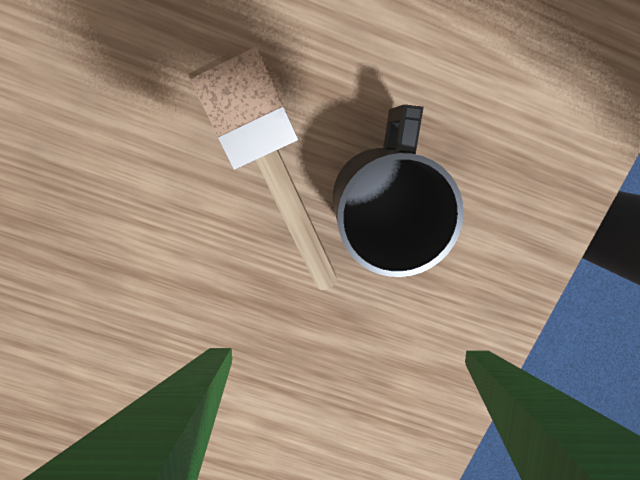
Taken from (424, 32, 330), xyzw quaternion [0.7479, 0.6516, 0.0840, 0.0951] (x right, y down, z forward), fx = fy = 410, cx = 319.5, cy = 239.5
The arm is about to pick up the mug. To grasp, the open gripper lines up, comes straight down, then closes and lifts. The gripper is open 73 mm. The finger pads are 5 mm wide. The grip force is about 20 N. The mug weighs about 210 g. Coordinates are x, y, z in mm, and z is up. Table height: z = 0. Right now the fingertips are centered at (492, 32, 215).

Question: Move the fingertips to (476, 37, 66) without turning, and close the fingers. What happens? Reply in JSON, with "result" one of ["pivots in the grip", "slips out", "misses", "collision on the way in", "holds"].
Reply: {"result": "holds"}

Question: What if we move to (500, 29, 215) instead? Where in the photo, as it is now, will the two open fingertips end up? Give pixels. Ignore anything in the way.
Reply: (229, 378) and (458, 380)

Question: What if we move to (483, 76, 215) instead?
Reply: (368, 309) and (608, 312)

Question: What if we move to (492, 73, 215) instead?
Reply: (362, 337) and (598, 339)

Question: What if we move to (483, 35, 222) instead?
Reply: (233, 337) and (484, 339)

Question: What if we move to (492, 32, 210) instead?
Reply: (235, 346) and (460, 348)

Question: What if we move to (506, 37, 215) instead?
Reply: (255, 390) and (483, 392)
